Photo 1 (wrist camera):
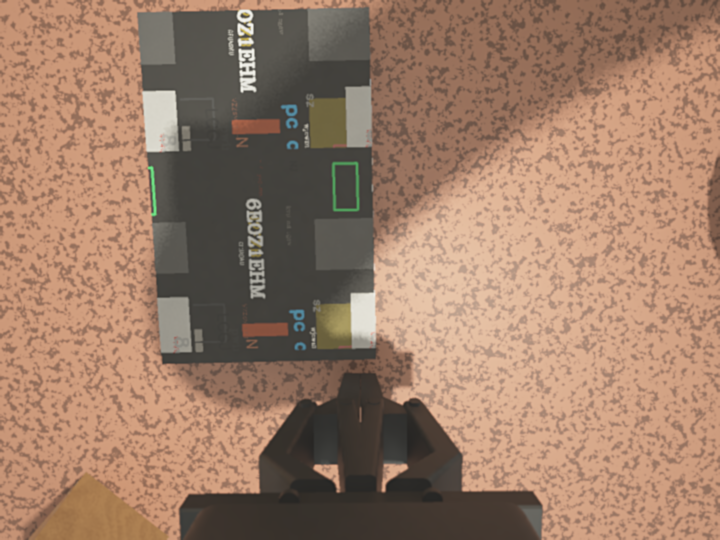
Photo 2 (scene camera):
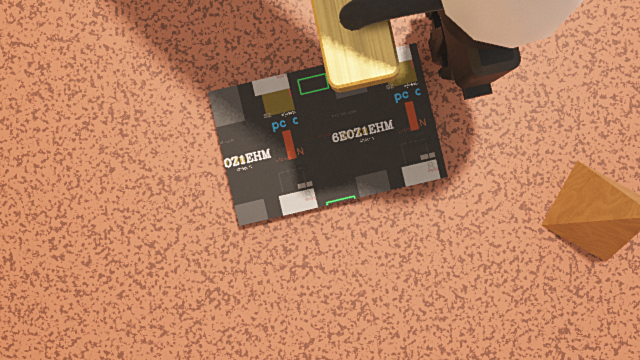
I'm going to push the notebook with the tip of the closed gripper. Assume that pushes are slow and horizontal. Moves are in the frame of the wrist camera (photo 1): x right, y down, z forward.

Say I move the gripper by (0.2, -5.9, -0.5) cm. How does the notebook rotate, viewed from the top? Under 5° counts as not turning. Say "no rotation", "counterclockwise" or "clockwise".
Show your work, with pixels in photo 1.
The push goes from (360, 392) to (364, 268).
In photo 1, it goes mostly up.
The center of mass is at (265, 195).
The push's line passes right of the center of mass.
Pushing up, right of the center of mass, turns it counterclockwise.
Answer: counterclockwise
